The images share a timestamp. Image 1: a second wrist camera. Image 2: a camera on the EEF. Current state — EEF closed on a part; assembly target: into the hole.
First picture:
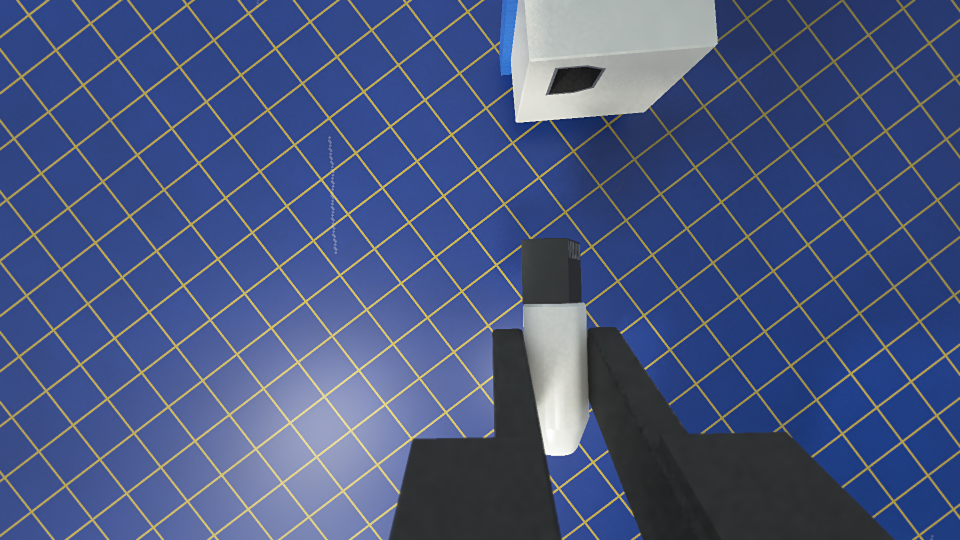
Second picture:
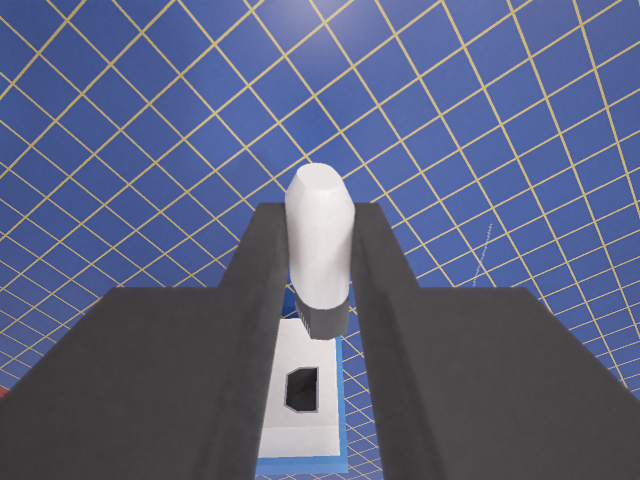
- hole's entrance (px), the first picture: x=574, y=80
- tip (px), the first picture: x=553, y=241
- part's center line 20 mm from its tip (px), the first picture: x=555, y=333
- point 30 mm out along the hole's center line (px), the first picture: x=585, y=215
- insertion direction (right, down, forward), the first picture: [-0.08, -1.00, -0.01]
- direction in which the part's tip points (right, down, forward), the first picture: [-0.02, -1.00, 0.06]
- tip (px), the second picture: x=319, y=318
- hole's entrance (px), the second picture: x=301, y=388
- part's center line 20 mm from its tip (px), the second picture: x=319, y=265
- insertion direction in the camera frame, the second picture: [0.07, 0.81, 0.59]
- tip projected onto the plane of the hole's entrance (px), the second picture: x=326, y=393
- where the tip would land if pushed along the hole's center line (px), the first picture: x=540, y=80
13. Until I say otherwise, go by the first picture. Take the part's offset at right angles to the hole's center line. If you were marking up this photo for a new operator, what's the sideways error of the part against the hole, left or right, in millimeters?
Left, 7.4 mm
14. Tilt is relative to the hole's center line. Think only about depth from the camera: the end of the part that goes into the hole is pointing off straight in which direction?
Away from the camera
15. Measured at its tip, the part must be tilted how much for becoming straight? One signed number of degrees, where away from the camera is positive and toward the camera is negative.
-5°
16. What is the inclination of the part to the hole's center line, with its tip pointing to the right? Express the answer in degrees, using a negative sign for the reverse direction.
3
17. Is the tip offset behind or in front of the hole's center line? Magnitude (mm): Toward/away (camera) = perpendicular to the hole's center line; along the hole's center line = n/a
3.3 mm in front
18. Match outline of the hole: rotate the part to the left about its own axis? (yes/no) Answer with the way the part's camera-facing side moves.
no
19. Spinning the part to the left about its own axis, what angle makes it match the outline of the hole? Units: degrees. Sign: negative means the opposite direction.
-25
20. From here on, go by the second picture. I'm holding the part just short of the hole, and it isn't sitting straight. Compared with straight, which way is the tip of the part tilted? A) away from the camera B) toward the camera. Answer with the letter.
A
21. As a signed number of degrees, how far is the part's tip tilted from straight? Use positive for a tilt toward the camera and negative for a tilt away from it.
-5°
